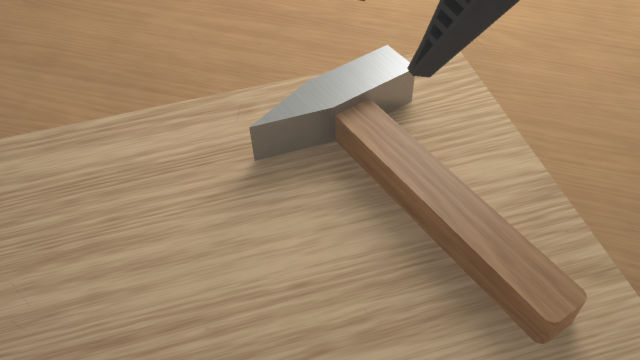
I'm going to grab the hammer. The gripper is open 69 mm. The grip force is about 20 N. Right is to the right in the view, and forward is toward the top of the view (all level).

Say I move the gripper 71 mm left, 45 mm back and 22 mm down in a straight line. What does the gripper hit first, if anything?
Nothing
